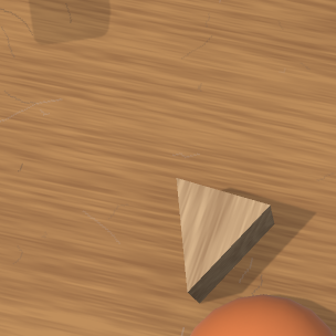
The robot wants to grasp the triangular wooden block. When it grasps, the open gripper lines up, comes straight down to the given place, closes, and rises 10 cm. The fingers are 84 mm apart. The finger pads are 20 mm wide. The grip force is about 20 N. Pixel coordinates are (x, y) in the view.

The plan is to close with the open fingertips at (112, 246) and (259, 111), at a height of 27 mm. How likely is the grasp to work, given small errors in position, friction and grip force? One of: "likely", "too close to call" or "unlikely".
too close to call
